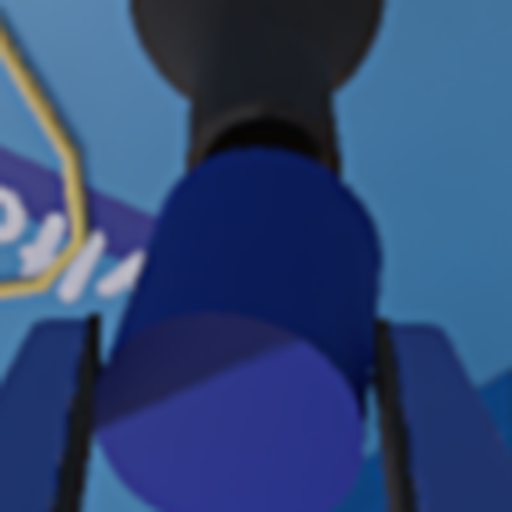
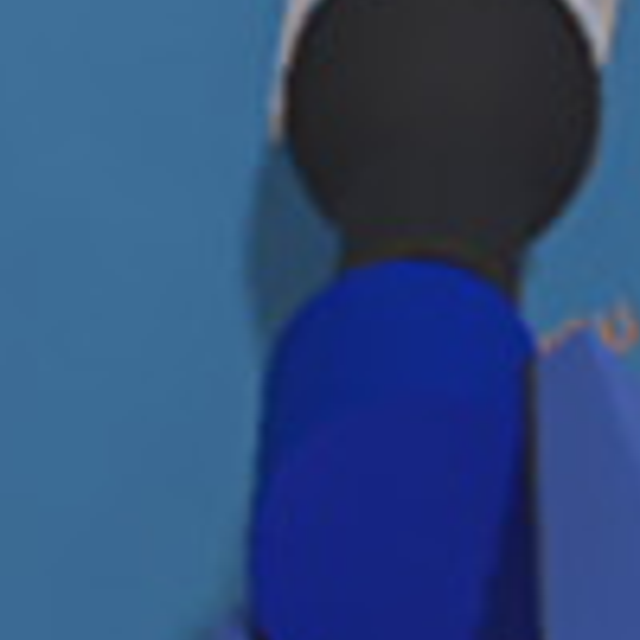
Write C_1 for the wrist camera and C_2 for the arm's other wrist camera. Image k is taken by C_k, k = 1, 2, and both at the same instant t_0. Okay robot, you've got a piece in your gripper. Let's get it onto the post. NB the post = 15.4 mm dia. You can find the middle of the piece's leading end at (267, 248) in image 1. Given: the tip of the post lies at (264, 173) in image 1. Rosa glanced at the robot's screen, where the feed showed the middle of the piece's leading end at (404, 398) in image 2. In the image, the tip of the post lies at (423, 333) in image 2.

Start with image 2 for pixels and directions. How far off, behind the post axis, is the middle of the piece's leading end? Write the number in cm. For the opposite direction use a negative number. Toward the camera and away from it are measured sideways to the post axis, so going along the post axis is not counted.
-0.08

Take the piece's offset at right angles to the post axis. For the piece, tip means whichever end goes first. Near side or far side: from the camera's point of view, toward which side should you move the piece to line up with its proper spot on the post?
Far side

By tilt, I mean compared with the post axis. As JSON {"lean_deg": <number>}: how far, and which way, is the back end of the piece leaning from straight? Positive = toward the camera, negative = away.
{"lean_deg": 8}

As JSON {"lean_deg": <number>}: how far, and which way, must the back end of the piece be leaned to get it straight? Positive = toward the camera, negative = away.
{"lean_deg": -8}

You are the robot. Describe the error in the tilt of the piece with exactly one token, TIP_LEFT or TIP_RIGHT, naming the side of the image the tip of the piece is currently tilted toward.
TIP_LEFT
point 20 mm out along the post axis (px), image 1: (269, 301)
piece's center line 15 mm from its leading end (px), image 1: (241, 362)
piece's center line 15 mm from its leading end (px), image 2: (413, 499)
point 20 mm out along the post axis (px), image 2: (411, 489)
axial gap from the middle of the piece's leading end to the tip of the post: 1.05 cm
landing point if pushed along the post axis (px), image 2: (411, 323)
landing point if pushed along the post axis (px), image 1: (265, 185)

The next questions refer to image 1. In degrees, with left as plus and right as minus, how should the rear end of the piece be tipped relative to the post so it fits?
-9°

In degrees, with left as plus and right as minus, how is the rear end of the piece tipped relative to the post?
+9°
